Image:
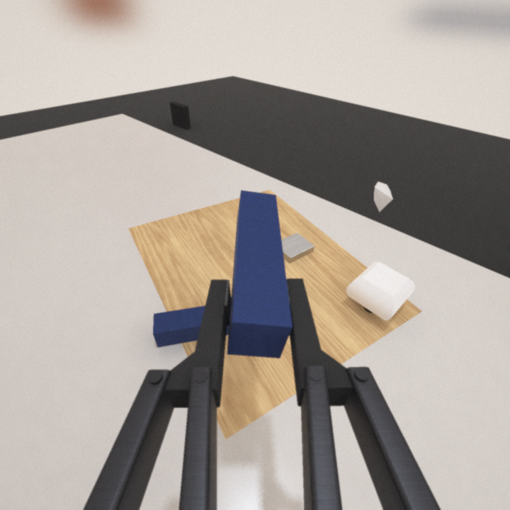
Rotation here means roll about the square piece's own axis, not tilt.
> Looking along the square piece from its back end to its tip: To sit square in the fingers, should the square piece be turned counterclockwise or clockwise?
Counterclockwise
